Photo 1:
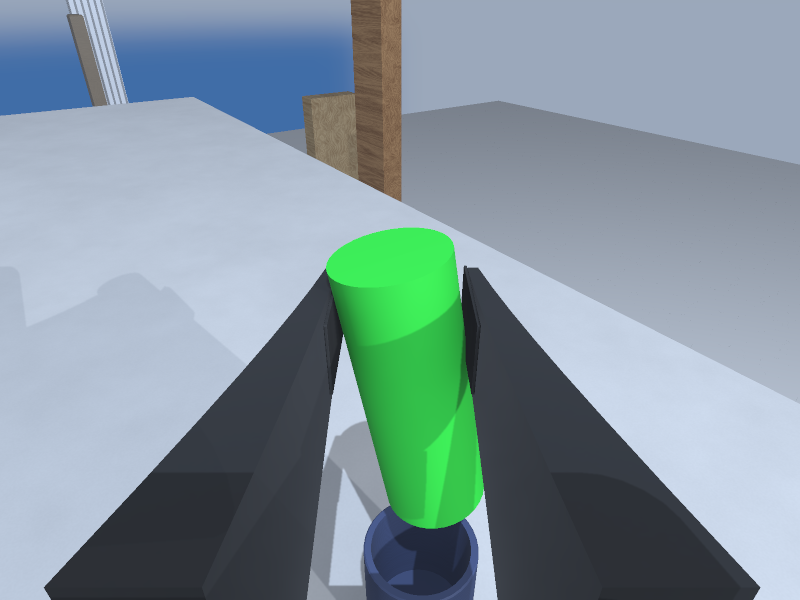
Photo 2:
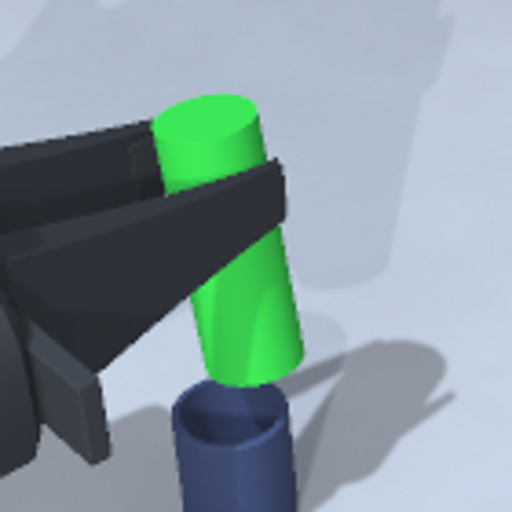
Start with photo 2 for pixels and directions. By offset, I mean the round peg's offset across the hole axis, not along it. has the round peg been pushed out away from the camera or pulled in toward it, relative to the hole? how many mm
pushed out away from the camera, 1 mm

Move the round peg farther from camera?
No

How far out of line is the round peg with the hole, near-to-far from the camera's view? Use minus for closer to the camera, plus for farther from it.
+1 mm

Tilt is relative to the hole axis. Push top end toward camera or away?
toward

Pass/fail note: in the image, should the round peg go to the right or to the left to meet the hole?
To the left

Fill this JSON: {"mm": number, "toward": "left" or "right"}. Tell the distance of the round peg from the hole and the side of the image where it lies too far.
{"mm": 8, "toward": "right"}

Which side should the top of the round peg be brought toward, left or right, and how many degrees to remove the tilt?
Right, 5°
